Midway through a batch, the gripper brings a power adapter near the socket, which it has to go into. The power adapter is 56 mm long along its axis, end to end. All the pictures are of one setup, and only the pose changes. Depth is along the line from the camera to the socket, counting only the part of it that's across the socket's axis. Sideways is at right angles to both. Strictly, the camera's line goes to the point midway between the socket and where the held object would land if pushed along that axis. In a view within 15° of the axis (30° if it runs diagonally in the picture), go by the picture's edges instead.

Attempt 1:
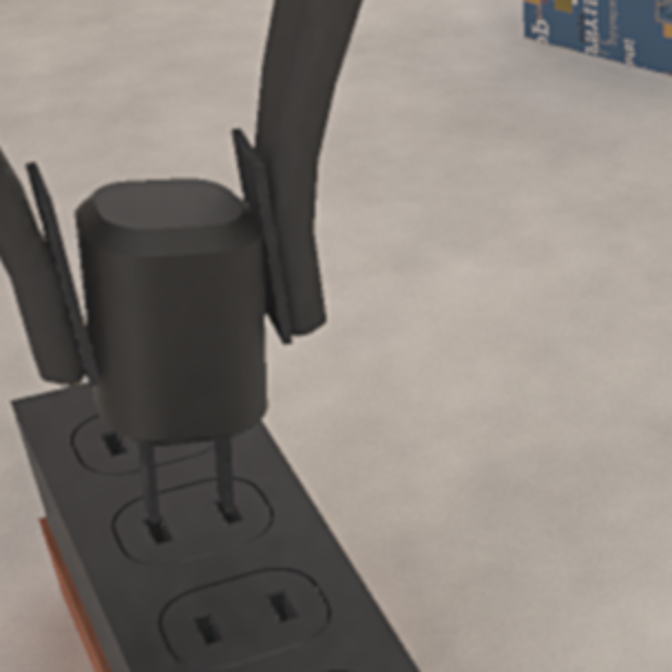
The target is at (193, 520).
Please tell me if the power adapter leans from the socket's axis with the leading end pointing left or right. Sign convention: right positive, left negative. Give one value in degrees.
-7
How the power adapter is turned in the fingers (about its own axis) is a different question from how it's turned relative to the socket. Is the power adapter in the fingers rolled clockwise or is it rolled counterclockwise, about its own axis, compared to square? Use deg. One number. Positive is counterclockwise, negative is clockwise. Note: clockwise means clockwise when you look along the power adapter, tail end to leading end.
0
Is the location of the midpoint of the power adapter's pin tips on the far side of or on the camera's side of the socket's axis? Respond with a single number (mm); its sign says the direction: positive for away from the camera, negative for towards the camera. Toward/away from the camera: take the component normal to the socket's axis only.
-3.8
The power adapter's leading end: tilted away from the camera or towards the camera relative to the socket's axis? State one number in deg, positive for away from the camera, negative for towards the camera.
-2
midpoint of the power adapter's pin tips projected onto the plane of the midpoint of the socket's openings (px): (194, 532)

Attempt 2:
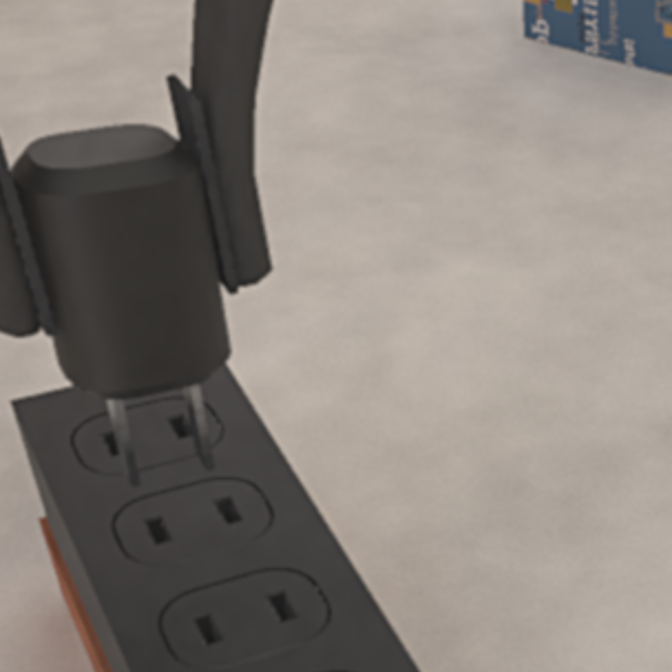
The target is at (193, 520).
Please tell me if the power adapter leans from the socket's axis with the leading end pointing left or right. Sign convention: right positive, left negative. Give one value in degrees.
-1
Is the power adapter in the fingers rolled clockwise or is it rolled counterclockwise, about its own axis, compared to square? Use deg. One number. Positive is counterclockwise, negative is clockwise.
0
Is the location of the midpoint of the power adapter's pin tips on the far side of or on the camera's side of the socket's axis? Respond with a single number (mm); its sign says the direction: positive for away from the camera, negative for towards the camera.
-0.7
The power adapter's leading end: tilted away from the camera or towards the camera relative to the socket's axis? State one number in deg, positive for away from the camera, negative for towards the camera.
-6
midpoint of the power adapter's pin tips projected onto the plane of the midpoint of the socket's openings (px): (182, 524)

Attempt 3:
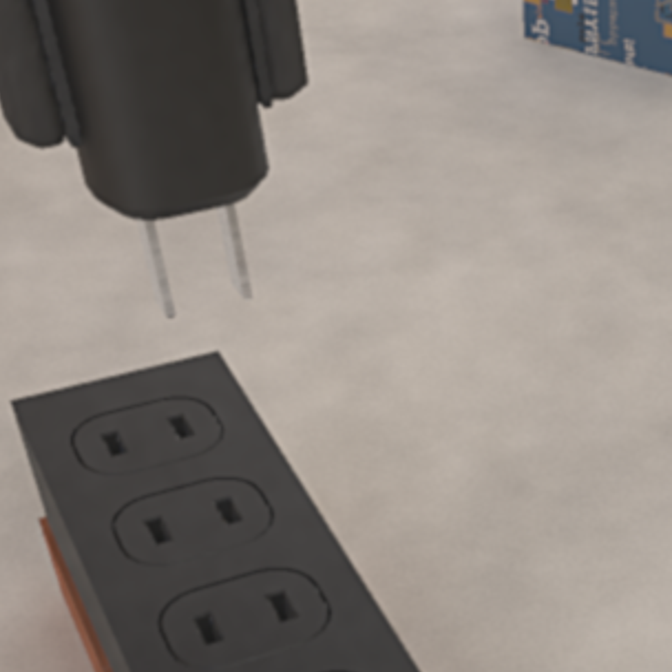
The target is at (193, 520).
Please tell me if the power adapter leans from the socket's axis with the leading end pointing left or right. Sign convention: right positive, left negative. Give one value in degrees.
1
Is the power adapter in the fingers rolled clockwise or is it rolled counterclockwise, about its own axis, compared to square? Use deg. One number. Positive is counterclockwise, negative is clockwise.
0
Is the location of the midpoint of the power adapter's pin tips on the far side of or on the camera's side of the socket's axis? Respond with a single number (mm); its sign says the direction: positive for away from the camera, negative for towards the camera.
1.7
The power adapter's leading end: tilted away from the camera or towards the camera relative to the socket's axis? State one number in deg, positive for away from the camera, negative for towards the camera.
-3
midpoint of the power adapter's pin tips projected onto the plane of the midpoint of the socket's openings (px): (246, 505)

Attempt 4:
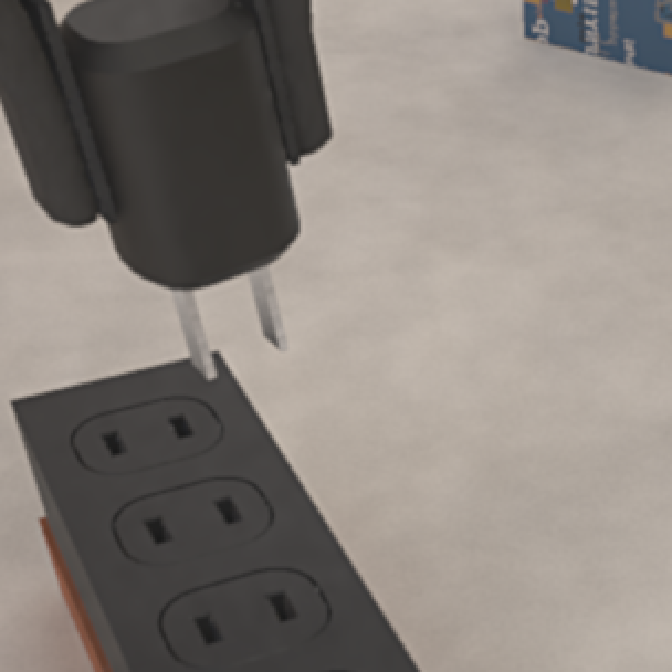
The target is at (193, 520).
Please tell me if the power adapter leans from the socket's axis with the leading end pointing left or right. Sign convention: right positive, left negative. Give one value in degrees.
4
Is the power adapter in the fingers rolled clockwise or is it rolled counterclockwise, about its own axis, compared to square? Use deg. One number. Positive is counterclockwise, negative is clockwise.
2
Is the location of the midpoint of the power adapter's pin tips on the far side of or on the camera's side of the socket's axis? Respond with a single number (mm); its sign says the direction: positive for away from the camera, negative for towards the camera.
-6.6
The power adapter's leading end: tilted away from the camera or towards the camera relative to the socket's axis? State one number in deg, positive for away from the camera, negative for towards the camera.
0
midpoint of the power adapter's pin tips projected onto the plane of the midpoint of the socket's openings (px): (273, 529)

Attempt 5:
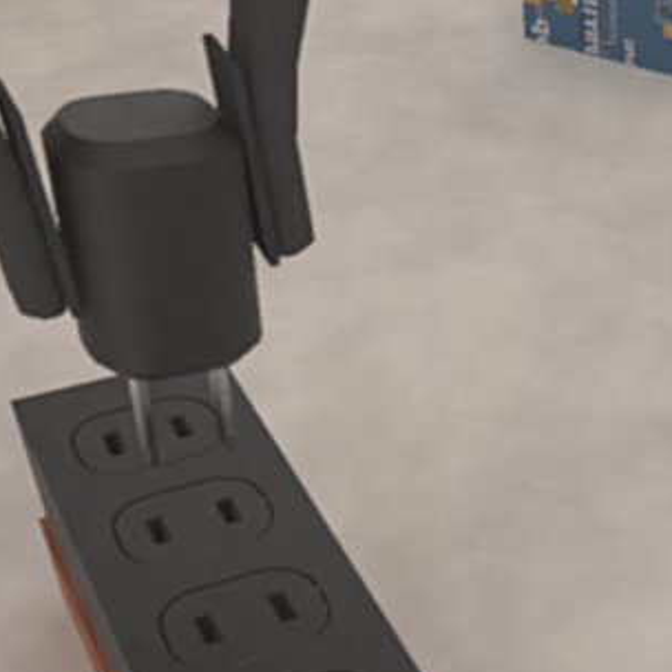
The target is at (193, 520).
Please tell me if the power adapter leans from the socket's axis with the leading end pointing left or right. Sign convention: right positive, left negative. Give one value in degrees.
-4
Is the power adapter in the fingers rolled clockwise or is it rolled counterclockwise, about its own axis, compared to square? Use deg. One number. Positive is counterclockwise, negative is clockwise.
0
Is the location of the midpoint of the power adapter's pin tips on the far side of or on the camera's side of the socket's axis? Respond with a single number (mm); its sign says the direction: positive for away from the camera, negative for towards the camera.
-9.7
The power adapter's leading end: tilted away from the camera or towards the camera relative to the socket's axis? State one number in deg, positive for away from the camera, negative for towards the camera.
-2
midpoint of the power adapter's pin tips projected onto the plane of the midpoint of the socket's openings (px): (212, 550)

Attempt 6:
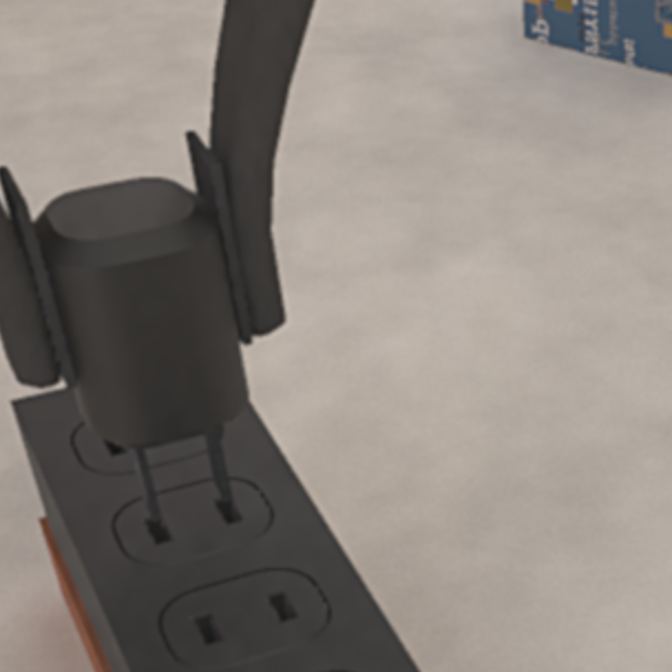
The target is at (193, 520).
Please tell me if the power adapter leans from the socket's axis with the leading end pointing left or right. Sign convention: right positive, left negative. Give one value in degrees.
0
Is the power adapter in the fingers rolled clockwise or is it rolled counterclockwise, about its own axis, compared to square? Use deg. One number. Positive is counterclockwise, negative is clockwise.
0
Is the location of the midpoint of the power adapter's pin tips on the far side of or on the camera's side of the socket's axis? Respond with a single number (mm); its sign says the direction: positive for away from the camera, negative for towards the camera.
0.0
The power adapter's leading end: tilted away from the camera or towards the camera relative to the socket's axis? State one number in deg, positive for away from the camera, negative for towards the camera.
0
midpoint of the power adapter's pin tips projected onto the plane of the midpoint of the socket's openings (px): (193, 520)

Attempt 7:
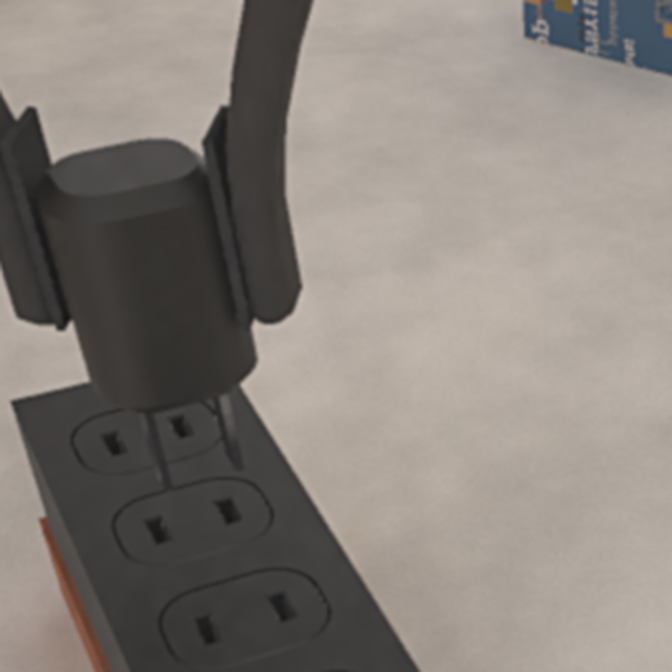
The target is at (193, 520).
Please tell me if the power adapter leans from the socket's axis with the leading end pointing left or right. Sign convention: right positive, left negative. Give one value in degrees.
1
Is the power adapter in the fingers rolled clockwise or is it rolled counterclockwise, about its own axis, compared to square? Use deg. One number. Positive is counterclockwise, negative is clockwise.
29
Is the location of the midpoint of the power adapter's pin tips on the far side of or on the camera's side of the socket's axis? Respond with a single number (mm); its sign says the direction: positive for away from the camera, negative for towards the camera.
1.6
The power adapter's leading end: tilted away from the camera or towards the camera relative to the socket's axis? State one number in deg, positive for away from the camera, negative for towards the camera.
-2
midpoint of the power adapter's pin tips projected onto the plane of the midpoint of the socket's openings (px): (209, 511)

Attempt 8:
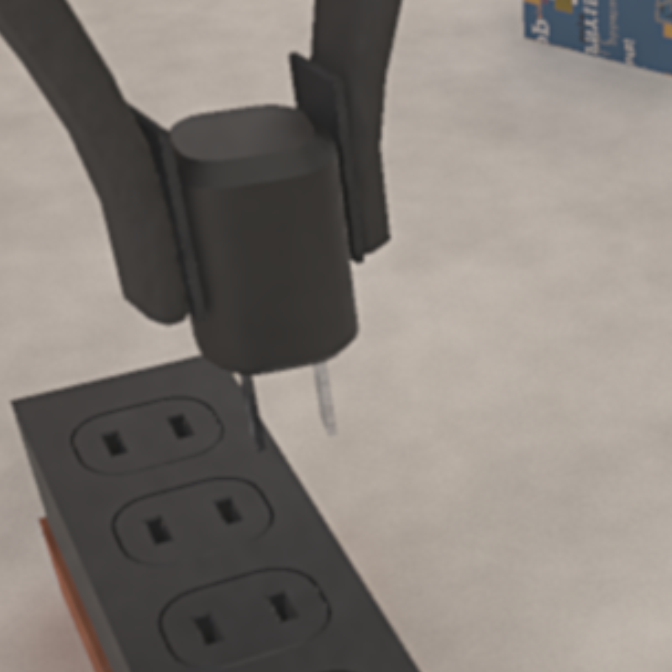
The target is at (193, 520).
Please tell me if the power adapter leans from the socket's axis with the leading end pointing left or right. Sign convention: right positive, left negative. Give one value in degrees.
0
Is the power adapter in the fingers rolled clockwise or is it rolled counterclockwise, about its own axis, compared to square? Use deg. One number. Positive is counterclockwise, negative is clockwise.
-18
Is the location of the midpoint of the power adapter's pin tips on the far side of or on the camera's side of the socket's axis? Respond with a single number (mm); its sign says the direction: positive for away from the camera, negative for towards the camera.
4.2
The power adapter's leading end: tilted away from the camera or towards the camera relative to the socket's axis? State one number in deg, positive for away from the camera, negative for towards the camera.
0
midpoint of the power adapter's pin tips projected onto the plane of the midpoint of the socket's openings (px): (303, 488)
